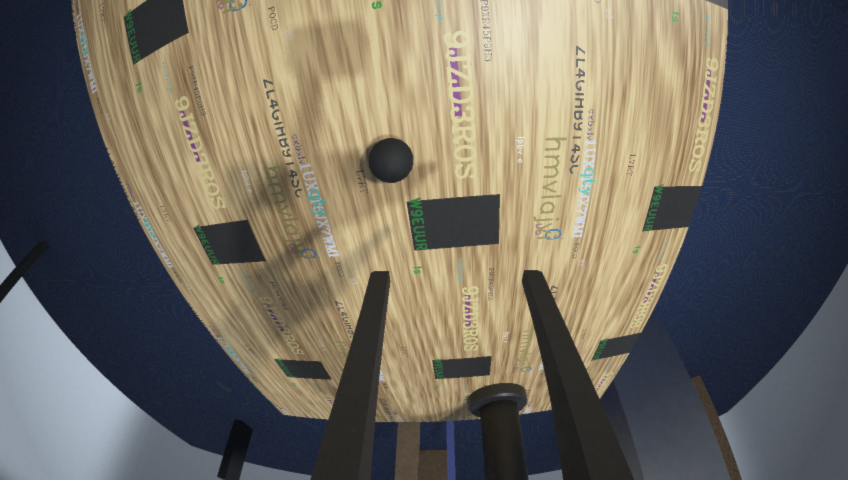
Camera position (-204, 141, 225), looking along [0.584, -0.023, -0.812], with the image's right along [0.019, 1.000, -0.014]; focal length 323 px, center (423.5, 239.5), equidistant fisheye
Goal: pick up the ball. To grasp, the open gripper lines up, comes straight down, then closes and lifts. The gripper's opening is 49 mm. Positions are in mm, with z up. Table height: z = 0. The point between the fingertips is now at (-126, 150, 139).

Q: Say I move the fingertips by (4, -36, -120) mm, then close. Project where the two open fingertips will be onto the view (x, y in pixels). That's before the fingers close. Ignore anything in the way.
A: (357, 163) and (428, 161)

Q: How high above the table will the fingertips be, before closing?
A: 18 mm

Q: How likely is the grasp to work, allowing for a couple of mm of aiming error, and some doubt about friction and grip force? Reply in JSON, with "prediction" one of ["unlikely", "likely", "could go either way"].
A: {"prediction": "likely"}

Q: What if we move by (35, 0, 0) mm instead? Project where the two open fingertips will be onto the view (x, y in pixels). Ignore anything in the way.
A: (397, 334) and (508, 333)

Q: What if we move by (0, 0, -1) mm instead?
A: (390, 273) and (522, 272)

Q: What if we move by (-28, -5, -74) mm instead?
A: (391, 136) and (486, 137)

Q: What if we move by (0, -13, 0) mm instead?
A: (355, 275) and (489, 276)

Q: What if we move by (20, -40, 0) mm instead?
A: (301, 310) and (415, 313)

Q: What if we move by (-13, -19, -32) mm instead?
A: (351, 203) and (466, 202)

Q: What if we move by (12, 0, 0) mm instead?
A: (392, 298) and (517, 297)

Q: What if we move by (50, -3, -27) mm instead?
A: (396, 311) and (488, 310)
